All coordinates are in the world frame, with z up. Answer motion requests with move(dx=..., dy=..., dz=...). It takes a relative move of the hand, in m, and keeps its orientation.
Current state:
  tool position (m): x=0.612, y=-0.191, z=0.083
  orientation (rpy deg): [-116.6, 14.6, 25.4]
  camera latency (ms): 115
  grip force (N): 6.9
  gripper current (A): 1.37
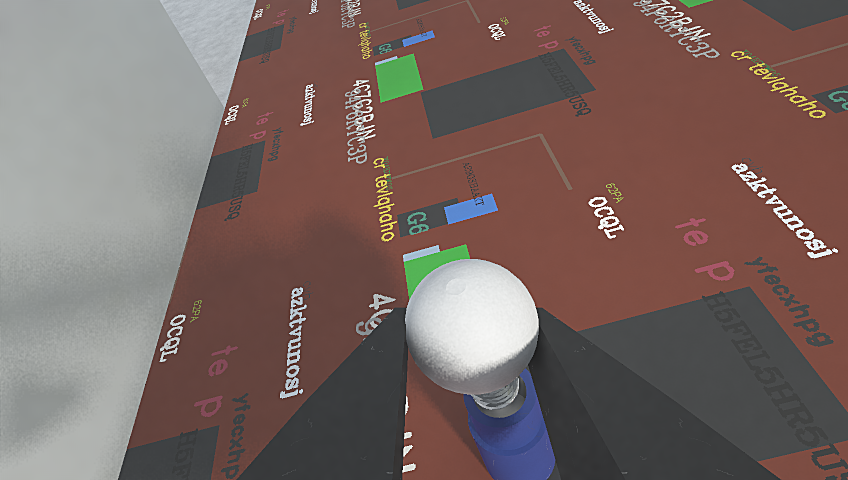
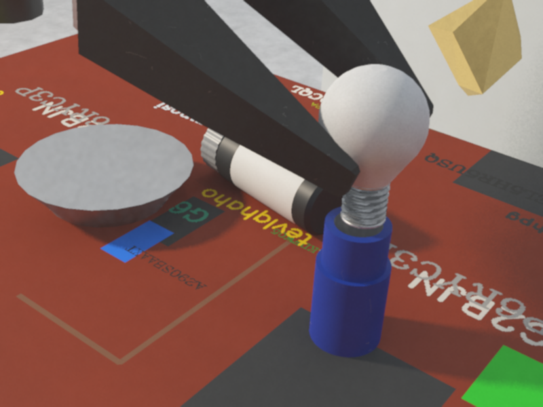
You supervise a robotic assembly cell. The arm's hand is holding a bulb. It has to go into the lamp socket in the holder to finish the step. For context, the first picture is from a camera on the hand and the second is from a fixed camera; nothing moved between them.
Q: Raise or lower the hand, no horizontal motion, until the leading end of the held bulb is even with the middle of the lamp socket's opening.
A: move(dx=0.000, dy=0.000, dz=-0.002)
